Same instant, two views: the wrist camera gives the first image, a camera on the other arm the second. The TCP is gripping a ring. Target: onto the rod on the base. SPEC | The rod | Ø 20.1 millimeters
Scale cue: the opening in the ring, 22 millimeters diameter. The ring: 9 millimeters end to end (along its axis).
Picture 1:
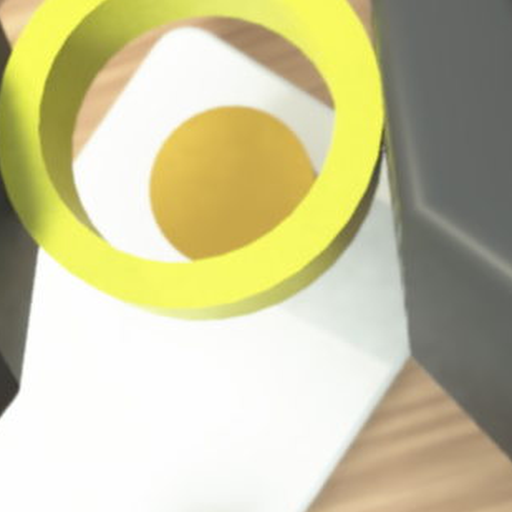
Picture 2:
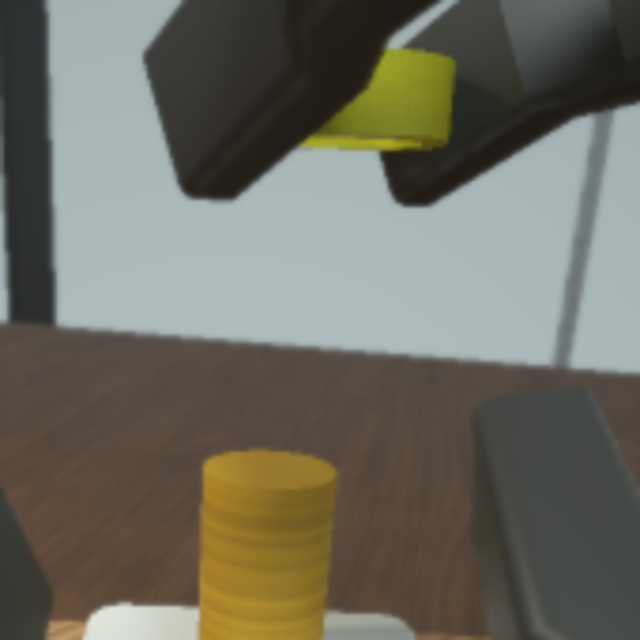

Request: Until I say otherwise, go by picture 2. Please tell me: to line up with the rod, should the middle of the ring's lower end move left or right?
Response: Left
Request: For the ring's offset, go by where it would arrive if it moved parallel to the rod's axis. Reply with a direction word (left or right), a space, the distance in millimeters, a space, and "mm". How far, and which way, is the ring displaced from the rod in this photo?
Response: right 6.2 mm
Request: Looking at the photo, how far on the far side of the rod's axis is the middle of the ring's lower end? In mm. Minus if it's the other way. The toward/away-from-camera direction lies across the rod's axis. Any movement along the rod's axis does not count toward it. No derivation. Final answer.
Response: -0.2
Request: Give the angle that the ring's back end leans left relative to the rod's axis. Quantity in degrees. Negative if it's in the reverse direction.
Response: 1
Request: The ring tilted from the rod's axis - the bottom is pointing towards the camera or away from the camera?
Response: Towards
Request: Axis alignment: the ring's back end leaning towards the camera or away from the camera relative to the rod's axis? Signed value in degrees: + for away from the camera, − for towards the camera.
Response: 3
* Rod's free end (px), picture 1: (230, 186)
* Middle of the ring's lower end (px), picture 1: (204, 144)
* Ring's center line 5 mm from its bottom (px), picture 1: (193, 127)
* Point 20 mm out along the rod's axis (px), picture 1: (200, 154)
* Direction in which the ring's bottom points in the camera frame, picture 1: [0.18, 0.23, 0.96]
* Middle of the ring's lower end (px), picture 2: (337, 143)
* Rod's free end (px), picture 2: (270, 468)
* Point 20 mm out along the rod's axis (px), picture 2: (278, 332)
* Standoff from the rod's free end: 44.7 mm
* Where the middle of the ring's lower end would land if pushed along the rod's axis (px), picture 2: (311, 471)
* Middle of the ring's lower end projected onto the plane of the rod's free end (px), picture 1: (269, 219)
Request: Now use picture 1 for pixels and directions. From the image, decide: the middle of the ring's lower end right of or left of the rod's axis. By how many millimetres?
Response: 4.7 mm right
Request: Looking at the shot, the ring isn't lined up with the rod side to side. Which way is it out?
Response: Right
